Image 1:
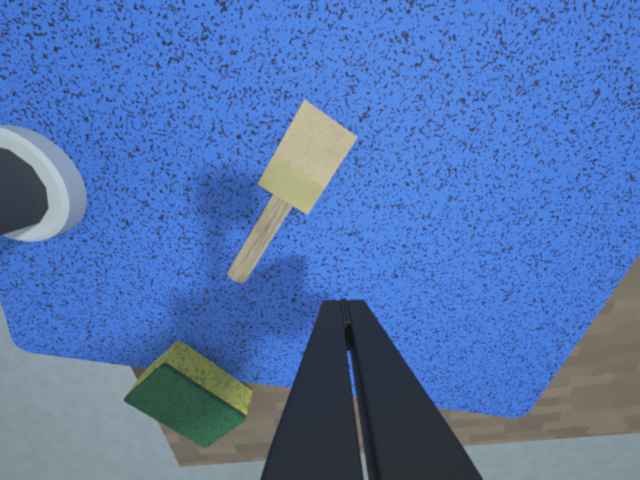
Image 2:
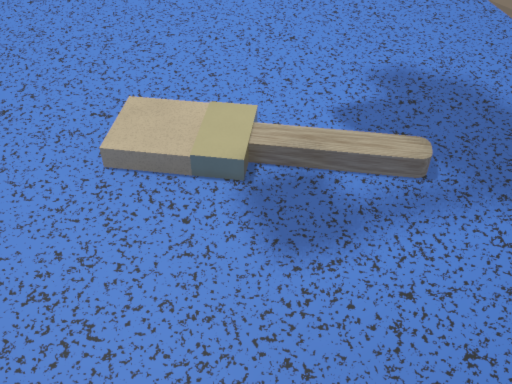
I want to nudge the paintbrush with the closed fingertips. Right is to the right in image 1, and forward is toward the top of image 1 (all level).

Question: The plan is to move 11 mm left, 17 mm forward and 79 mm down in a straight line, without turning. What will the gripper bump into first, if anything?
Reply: Nothing
